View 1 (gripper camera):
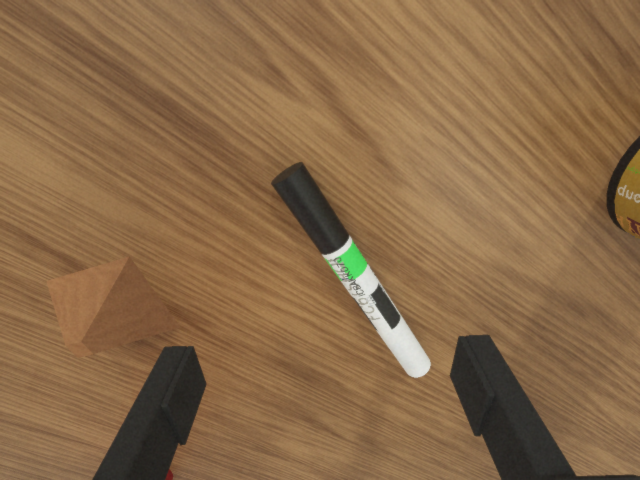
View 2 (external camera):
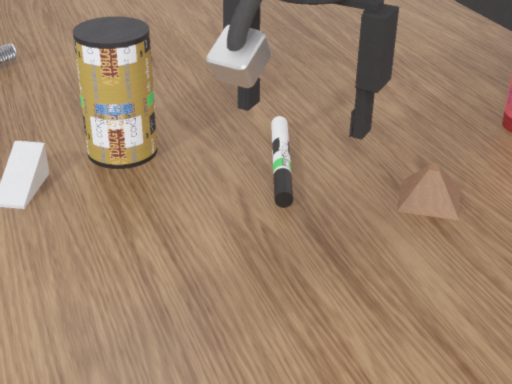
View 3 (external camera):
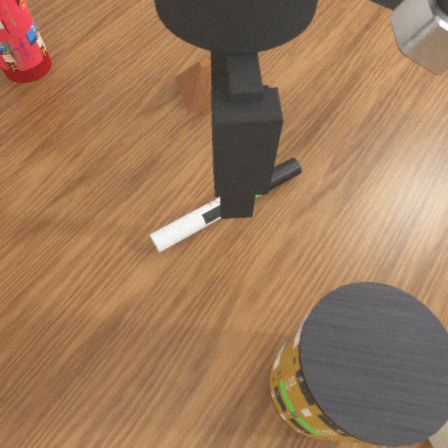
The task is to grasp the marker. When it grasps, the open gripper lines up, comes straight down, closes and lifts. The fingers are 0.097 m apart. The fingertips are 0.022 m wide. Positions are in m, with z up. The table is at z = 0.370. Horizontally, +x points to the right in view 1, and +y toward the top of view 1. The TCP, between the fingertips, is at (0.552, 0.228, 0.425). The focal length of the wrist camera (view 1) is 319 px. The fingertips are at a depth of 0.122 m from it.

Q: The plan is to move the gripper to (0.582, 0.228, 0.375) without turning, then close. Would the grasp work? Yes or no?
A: Yes
